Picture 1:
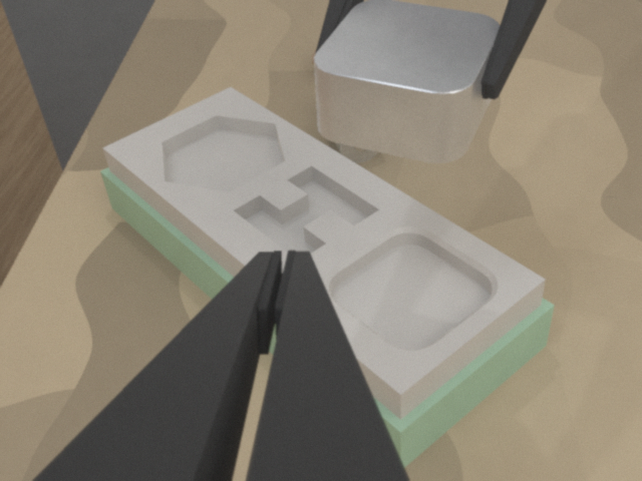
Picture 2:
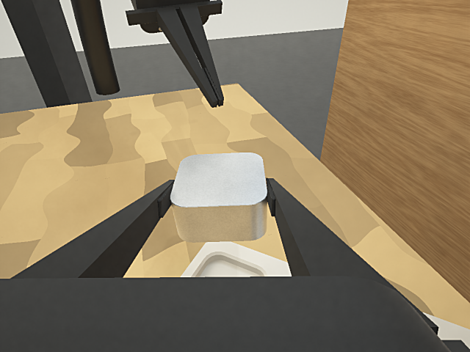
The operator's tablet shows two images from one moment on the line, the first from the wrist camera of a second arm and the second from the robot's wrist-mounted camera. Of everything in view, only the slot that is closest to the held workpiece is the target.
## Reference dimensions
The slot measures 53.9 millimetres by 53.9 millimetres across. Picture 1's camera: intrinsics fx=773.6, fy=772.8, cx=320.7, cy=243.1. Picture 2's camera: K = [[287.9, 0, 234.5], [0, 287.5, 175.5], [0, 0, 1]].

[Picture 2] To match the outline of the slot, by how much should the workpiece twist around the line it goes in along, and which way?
Clockwise, 26°.

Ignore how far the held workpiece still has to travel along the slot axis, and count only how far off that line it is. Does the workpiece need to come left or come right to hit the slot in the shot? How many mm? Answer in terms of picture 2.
Left, 2.4 mm

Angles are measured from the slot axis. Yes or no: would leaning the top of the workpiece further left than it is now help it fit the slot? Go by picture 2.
no

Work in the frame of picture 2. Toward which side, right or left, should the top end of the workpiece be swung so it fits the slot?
right

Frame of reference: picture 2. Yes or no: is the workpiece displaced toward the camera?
Yes
